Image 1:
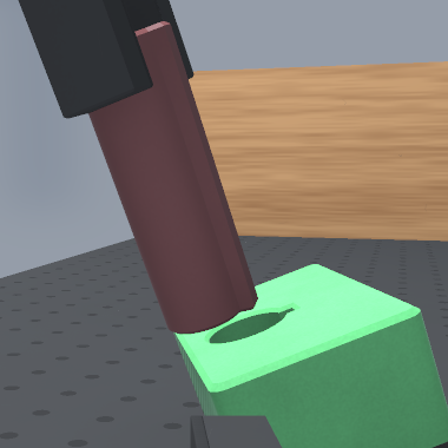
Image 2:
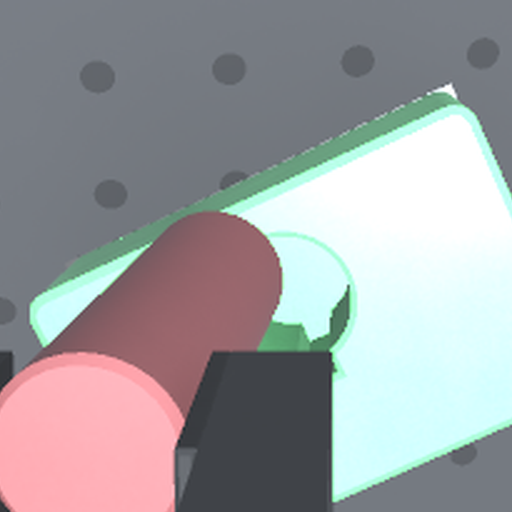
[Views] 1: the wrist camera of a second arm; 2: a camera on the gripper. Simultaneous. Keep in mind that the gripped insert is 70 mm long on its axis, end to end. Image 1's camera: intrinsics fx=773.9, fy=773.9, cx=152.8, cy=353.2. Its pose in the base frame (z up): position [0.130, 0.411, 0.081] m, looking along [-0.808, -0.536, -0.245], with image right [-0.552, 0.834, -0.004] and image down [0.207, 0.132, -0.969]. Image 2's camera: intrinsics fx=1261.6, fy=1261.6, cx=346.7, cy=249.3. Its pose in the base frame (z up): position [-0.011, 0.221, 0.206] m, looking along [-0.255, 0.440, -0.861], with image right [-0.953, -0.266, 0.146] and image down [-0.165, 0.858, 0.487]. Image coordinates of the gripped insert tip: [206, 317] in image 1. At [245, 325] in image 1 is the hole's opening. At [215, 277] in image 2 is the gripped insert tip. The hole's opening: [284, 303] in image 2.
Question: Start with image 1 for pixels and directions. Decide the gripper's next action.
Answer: Swing the gripped insert's back end 5° to the far side, pivoting on its tip. Twist it 25° counterclockwise, as seen from its back end. Shift the gripped insert 9 mm right and 7 mm to the far side. Then slide it straight in.
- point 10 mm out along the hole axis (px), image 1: [233, 290]
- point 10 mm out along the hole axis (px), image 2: [280, 319]
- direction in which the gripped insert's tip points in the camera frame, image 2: [0.08, -0.23, 0.97]
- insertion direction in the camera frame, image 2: [0.00, -0.19, 0.98]
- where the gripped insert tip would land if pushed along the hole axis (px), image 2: [220, 267]
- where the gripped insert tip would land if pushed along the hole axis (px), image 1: [216, 343]

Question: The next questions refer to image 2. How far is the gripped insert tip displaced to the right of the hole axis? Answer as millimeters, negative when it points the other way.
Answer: -10
